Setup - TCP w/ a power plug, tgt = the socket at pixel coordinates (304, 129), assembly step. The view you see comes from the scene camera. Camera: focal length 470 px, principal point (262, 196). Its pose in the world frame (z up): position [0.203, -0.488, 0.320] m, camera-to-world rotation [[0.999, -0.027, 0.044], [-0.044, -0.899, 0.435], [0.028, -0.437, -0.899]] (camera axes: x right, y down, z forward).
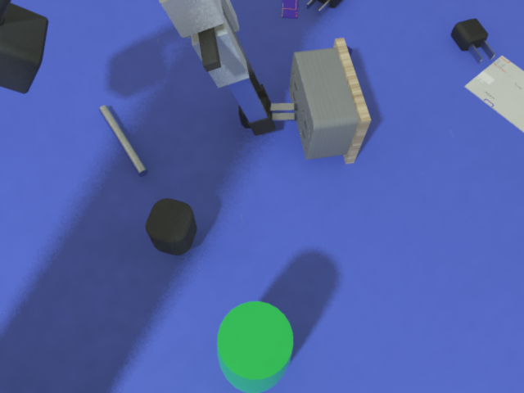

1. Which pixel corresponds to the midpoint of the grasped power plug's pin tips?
(294, 111)
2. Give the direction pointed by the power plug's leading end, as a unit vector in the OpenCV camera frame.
[0.99, -0.01, -0.10]
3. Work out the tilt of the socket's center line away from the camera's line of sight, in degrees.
78.0°
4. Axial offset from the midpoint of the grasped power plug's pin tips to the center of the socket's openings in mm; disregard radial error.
3.8 mm
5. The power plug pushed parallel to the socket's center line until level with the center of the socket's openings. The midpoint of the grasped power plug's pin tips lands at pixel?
(299, 111)
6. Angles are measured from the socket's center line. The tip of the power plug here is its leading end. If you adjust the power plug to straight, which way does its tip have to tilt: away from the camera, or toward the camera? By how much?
Away from the camera, 12.9 degrees
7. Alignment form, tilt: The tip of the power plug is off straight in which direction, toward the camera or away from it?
The tip is off straight by 12.9° toward the camera.
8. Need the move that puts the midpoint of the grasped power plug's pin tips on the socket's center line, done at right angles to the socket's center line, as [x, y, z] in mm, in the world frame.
[2.3, -17.8, 1.0]
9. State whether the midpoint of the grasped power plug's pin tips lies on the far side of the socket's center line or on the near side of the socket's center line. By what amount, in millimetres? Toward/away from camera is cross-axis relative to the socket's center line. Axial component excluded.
Hard to tell from this view: somewhere between 6.0 mm to the far side and 21.0 mm to the far side. I'd look again from closer, or from another side.
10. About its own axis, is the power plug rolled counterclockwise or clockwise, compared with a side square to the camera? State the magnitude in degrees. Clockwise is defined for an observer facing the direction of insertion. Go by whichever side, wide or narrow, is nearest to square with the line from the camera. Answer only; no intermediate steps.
Counterclockwise, 35.5°
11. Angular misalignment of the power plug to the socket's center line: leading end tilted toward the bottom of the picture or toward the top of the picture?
Down
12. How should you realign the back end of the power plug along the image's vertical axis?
Tilt it down
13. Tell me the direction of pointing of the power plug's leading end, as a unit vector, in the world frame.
[0.99, -0.08, 0.12]
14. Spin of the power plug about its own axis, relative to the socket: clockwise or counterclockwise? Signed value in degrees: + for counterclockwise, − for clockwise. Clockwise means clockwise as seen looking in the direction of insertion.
0.0
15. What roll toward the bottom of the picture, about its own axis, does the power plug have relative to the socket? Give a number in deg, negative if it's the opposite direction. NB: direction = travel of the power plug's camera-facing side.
0.0
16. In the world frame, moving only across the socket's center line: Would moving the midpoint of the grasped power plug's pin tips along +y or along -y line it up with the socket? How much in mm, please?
-y, 17.8 mm
